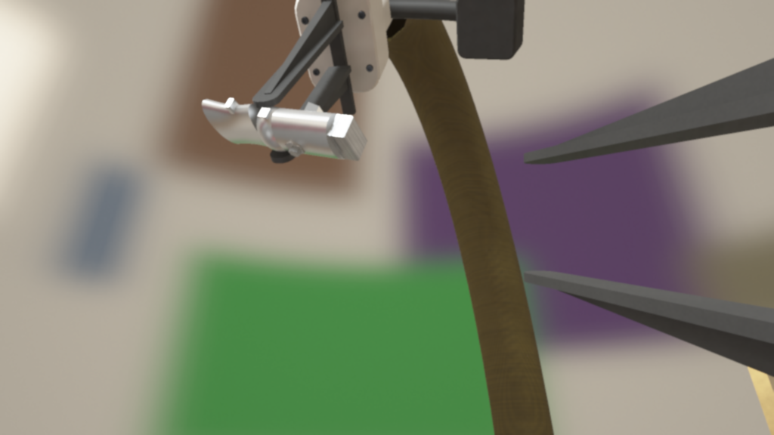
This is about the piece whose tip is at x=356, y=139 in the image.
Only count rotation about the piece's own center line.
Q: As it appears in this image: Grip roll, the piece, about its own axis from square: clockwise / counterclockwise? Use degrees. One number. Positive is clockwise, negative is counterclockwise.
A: -27

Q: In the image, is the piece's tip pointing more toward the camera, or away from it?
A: toward

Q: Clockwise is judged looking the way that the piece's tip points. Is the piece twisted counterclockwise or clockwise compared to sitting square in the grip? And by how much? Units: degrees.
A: clockwise, 27 deg

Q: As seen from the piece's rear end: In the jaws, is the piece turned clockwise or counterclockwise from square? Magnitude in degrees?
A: clockwise, 27 deg

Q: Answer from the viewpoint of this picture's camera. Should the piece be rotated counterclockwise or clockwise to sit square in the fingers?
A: clockwise
